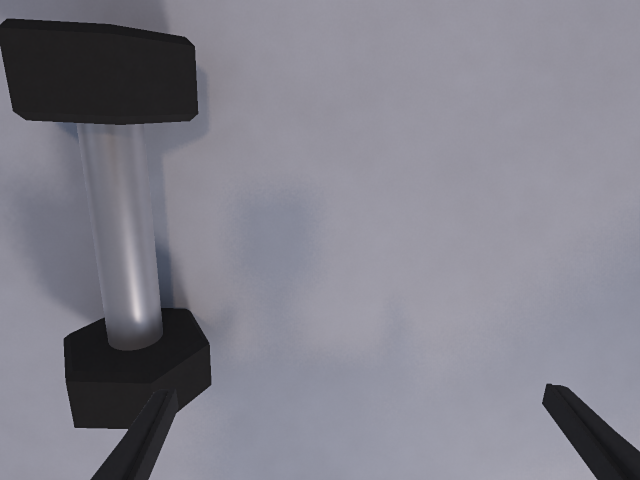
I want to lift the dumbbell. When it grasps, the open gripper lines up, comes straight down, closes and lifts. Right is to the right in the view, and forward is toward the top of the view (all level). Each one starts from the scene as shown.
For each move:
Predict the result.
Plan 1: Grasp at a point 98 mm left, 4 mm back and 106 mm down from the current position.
It's held firmly, and lifts cleanly.
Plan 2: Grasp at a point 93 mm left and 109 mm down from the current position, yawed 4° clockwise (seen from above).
It's held firmly, and lifts cleanly.
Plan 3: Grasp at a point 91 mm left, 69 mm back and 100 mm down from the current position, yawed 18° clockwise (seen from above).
A finger hits the dumbbell on the way in.
